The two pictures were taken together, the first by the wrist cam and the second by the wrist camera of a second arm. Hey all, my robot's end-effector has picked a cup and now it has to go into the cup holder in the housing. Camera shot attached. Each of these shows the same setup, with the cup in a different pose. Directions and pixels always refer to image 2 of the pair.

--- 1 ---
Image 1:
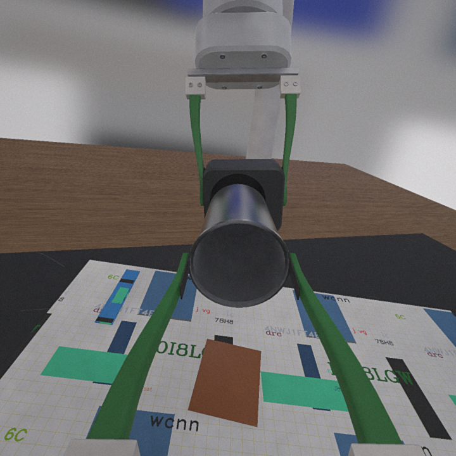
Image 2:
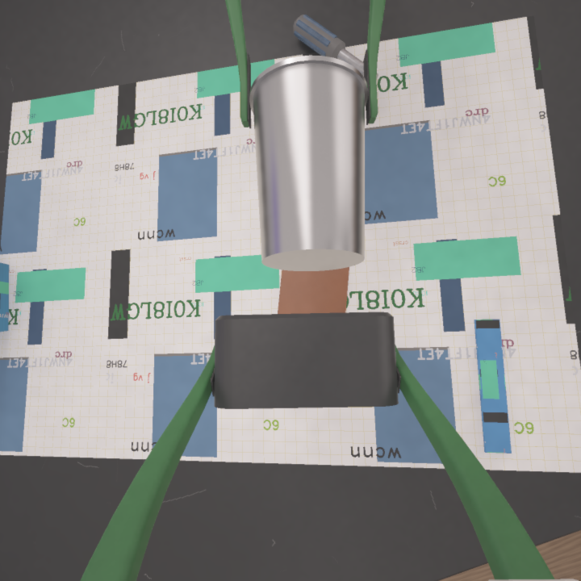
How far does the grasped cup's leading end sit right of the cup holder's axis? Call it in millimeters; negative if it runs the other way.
0

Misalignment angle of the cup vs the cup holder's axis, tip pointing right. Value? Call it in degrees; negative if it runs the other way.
0.0
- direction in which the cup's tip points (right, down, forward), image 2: [0.02, 0.99, -0.14]
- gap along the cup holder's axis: 24 mm

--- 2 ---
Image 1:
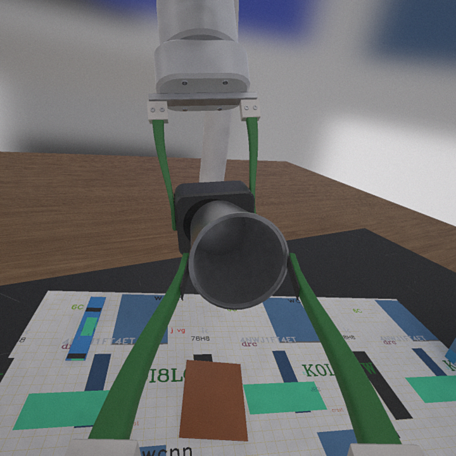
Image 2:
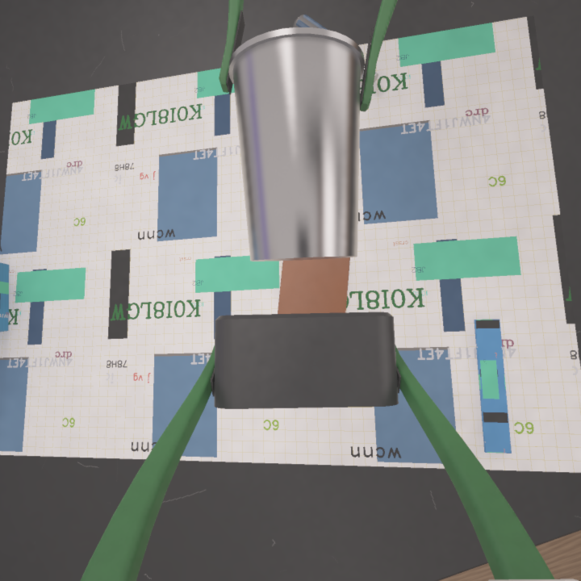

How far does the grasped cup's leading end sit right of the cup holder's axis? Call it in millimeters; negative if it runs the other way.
-4

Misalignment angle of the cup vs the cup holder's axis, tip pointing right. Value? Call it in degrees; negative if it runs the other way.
0.7
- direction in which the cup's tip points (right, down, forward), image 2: [0.04, 1.00, 0.06]
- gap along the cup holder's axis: 24 mm

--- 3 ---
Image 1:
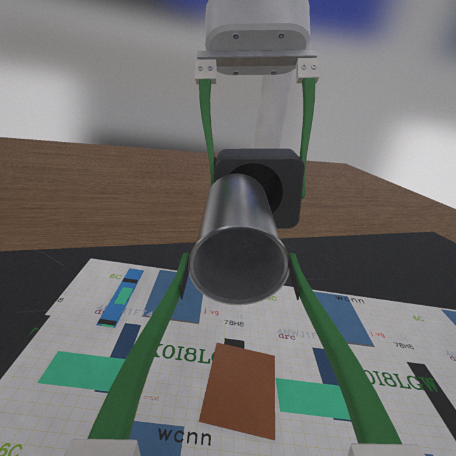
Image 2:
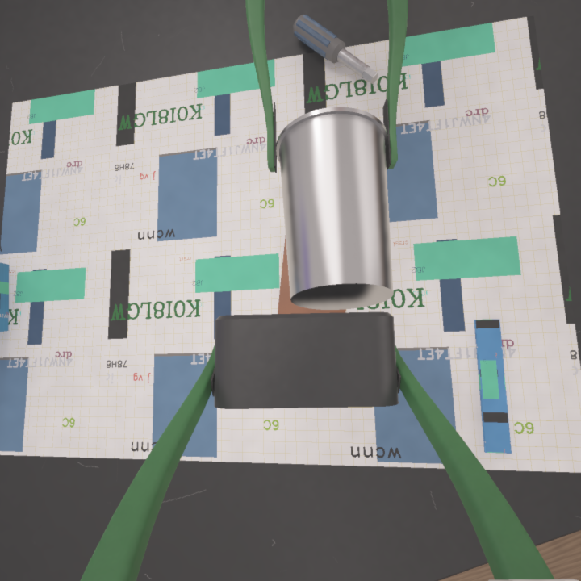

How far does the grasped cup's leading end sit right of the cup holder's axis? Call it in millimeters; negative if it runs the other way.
12

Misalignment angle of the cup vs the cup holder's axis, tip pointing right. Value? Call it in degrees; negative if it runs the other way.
1.3
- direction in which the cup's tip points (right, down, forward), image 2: [0.03, 0.96, -0.28]
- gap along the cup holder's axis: 8 mm

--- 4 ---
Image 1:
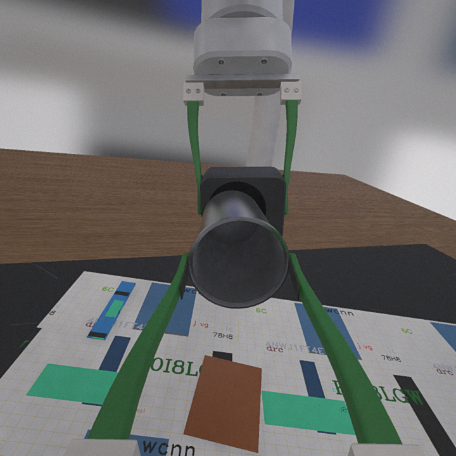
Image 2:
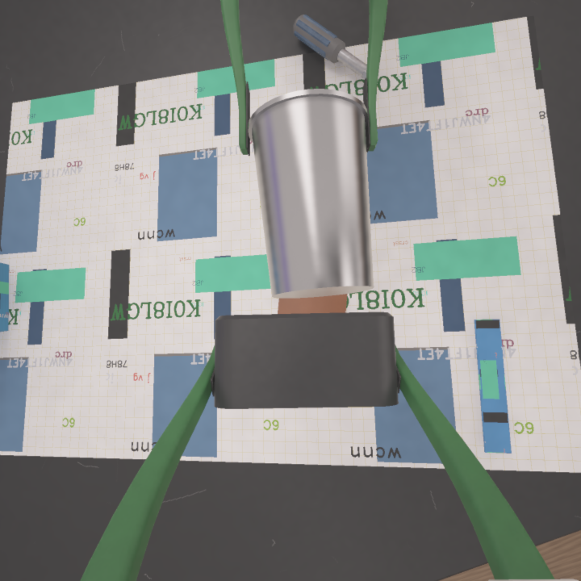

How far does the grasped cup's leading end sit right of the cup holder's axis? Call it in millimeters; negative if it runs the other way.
4

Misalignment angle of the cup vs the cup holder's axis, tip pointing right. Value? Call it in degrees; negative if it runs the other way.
3.3
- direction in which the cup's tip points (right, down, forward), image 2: [0.08, 0.99, -0.10]
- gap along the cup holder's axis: 11 mm

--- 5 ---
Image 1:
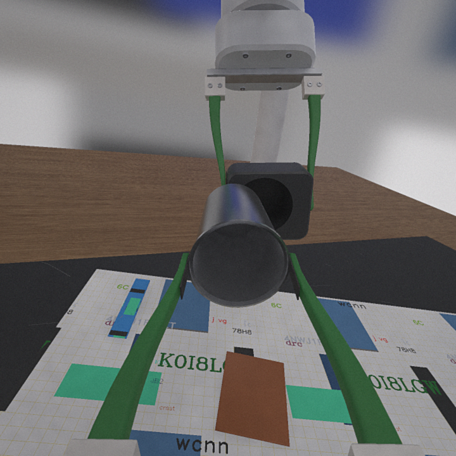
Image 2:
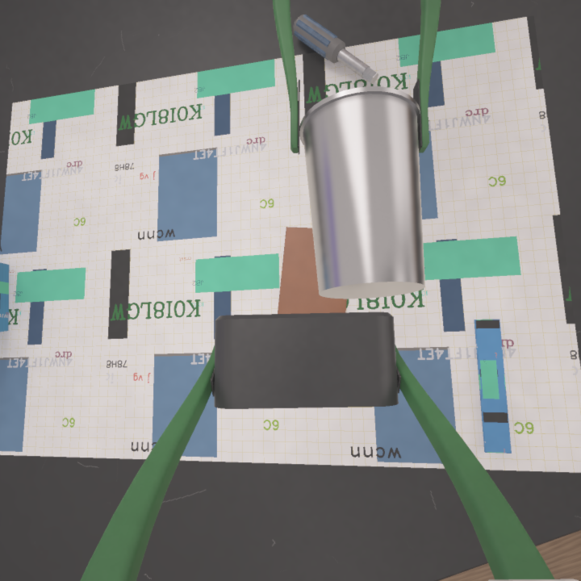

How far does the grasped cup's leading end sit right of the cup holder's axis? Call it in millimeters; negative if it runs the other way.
24

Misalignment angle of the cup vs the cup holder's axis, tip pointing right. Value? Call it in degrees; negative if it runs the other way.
1.4
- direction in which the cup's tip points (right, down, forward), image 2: [0.04, 0.99, -0.16]
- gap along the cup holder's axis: 11 mm
